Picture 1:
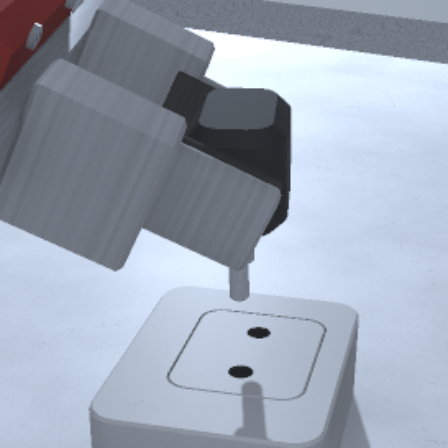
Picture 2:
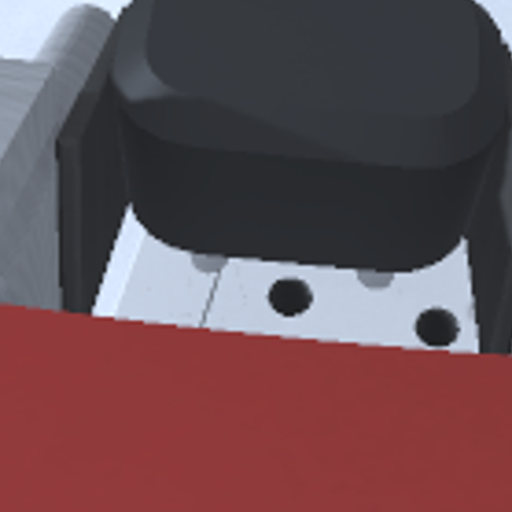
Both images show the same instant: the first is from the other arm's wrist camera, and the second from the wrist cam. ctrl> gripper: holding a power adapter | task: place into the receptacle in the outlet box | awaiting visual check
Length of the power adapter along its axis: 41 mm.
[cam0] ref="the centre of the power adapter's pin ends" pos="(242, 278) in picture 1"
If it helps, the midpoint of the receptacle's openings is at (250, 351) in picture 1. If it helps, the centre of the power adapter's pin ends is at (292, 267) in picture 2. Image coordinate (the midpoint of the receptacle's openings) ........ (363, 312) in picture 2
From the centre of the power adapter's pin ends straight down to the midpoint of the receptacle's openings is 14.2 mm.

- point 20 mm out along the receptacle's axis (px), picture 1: (251, 273)
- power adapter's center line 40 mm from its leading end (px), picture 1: (239, 111)
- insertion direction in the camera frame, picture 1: [-0.03, 0.88, 0.47]
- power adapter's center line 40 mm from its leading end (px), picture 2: (314, 41)
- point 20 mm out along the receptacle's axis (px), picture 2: (376, 227)
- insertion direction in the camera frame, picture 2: [0.00, 0.64, 0.77]
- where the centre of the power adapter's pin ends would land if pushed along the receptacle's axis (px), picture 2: (289, 324)
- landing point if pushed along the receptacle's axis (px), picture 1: (241, 332)

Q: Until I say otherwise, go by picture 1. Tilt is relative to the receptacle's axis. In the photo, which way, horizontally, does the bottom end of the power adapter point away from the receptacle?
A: Right

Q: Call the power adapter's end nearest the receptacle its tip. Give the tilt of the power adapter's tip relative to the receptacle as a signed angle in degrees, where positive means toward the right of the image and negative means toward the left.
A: +2°

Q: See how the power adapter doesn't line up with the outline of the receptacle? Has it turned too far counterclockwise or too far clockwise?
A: counterclockwise

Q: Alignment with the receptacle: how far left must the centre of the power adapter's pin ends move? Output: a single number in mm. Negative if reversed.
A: -2.0

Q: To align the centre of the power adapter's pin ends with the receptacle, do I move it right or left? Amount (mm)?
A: right, 2.0 mm

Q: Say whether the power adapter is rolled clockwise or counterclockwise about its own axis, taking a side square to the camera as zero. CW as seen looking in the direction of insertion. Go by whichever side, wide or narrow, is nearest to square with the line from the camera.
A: clockwise

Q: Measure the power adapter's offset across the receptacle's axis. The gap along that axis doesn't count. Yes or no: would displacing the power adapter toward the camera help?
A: Yes
